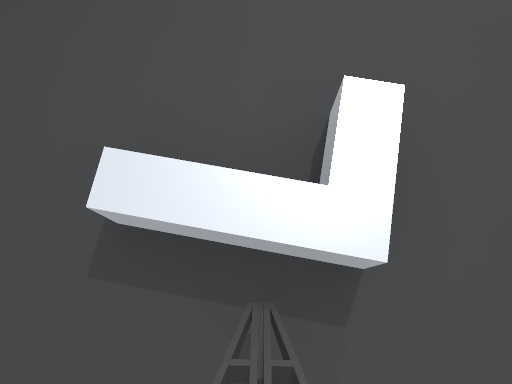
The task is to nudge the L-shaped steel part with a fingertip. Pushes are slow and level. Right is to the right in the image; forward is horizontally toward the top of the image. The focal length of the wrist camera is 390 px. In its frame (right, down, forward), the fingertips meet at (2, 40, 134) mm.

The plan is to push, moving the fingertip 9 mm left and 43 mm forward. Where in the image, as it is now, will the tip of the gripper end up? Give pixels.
(235, 186)

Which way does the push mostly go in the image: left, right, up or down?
up

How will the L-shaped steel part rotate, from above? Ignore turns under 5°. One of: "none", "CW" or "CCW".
CW

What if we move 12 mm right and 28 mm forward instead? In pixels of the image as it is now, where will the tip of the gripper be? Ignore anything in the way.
(293, 226)

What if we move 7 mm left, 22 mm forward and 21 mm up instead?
(237, 235)

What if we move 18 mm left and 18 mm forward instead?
(210, 255)

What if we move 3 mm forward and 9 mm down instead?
(261, 299)

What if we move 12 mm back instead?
(261, 343)

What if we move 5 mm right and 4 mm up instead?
(275, 308)
